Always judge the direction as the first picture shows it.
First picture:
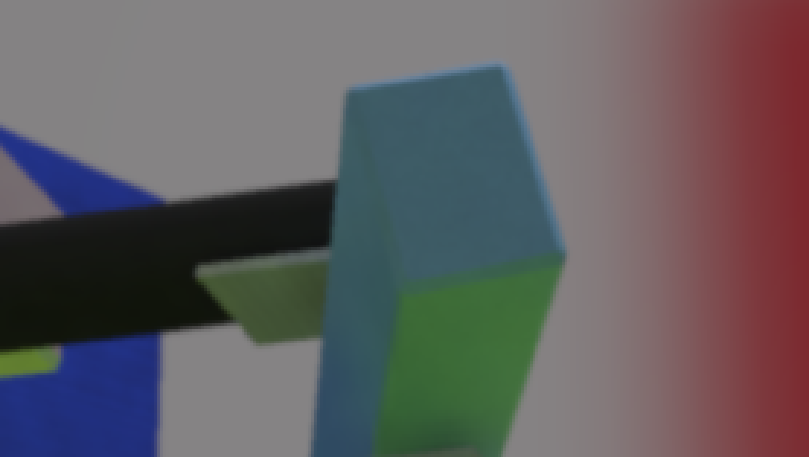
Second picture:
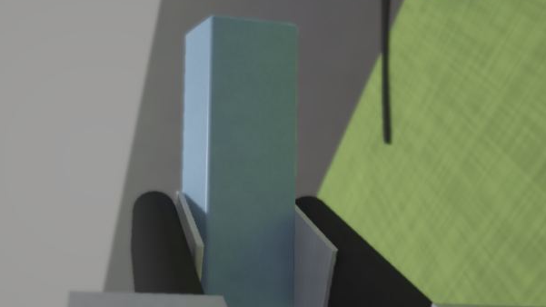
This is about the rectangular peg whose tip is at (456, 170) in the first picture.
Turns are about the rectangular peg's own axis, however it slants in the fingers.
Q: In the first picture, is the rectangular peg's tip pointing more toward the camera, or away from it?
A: Toward

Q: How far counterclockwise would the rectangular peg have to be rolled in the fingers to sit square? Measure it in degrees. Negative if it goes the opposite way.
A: -13
